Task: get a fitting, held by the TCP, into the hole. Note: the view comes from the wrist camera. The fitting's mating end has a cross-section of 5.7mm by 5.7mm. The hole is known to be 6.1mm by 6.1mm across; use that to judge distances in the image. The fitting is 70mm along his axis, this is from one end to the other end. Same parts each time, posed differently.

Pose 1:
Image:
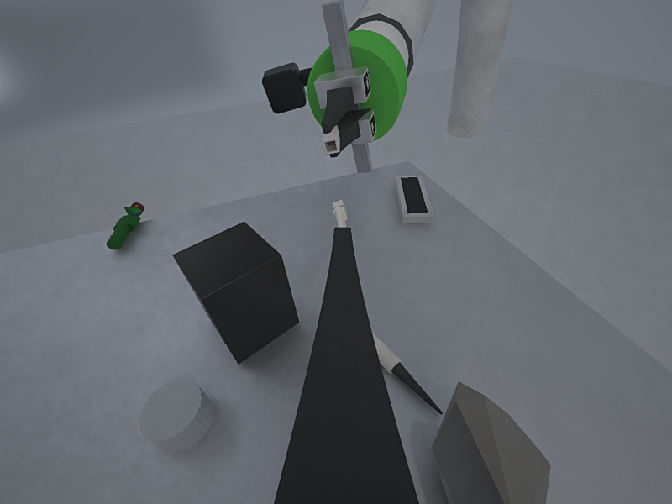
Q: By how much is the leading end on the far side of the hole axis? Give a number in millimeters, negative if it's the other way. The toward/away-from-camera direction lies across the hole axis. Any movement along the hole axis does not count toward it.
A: 24.8
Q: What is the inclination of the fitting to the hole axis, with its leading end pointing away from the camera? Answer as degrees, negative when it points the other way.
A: 3

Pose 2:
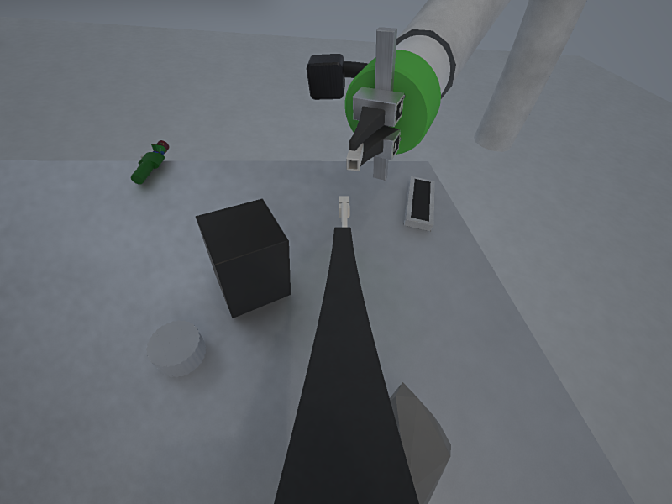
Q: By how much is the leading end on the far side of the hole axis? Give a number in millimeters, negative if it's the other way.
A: -1.1
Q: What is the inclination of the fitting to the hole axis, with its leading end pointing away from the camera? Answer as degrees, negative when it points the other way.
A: 8

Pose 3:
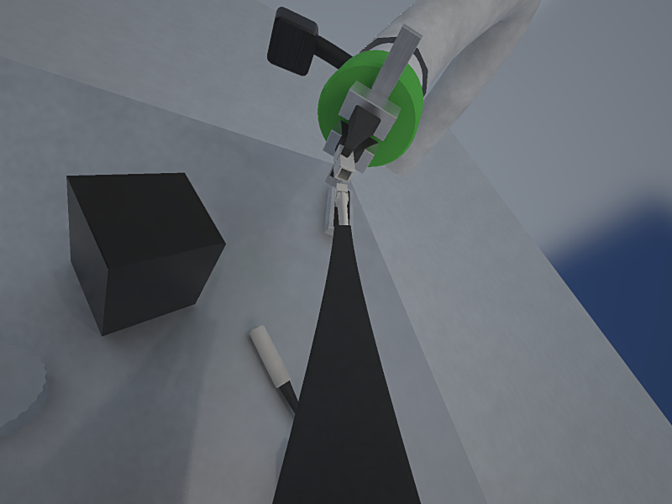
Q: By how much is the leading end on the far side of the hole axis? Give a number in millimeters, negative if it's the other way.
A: 6.8
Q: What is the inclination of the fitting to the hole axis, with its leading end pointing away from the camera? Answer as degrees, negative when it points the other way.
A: 0

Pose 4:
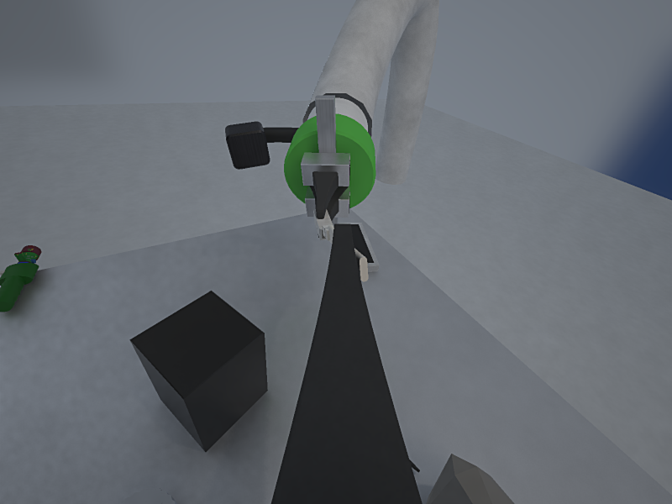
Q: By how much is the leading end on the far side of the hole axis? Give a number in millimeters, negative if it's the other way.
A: -4.0
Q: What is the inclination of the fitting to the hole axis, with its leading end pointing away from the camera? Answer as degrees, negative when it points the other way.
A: 20

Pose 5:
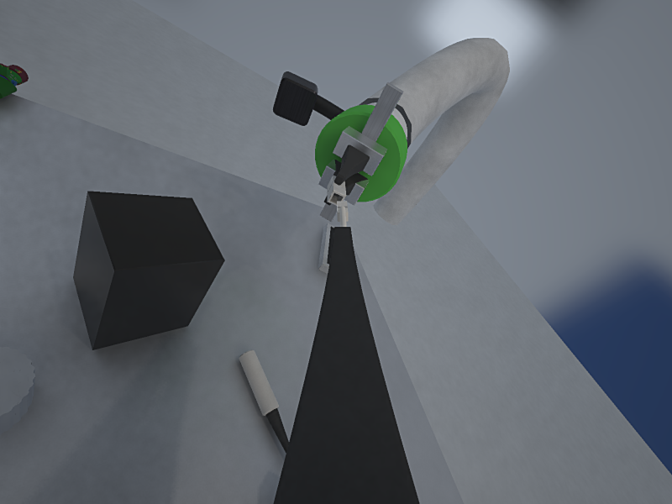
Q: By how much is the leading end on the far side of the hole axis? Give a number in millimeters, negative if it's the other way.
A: -1.1
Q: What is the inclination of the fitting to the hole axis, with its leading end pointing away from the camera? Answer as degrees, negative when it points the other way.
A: 0
